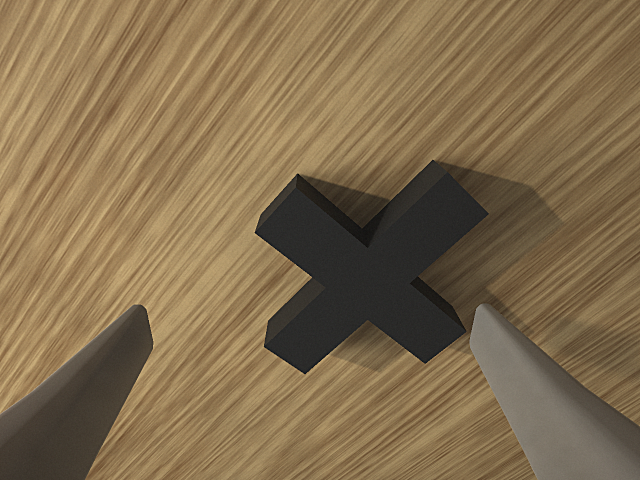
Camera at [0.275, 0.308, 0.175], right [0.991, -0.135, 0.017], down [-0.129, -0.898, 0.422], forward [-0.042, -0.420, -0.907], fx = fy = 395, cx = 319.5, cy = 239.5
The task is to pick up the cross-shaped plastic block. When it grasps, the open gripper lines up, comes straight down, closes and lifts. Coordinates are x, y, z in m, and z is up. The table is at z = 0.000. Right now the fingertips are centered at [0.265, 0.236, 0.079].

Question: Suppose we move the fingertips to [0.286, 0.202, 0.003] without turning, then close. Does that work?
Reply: Yes
